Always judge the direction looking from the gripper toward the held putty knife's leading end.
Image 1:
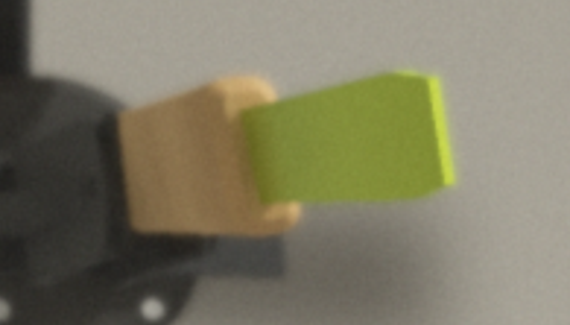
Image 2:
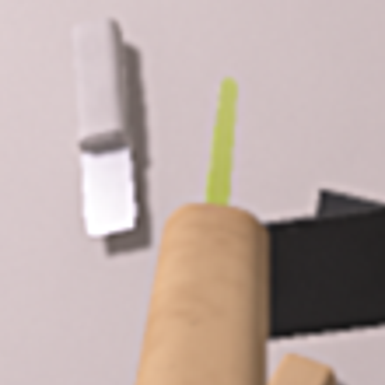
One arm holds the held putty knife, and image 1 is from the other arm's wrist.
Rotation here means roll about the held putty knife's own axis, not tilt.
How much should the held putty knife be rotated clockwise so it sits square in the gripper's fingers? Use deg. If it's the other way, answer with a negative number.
-9.1
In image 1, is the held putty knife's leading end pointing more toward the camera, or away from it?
toward
